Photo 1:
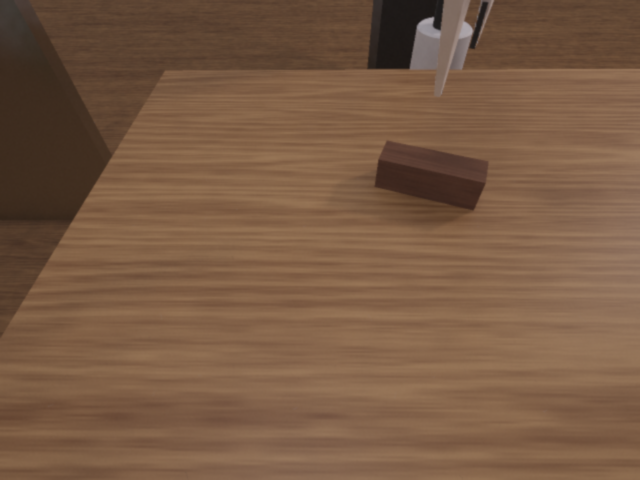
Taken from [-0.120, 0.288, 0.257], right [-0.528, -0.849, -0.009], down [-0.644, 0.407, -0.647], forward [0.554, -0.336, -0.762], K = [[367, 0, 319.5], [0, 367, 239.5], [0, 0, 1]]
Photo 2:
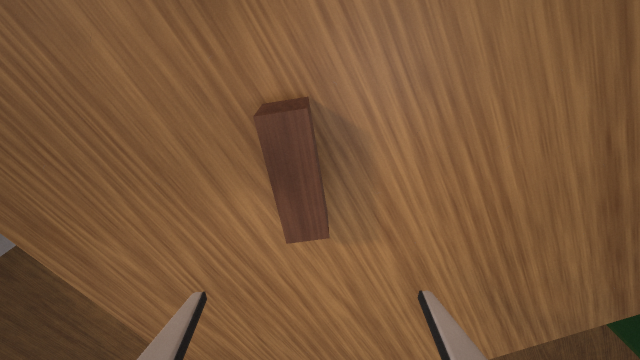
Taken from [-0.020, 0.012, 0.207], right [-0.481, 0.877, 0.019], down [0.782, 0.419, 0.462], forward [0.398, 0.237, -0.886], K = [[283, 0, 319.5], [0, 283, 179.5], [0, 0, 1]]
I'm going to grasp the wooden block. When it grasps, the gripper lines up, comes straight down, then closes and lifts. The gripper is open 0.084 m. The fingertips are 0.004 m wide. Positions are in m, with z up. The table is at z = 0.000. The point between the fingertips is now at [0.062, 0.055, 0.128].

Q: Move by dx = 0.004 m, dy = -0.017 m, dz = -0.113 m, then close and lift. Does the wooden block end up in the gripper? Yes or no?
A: Yes
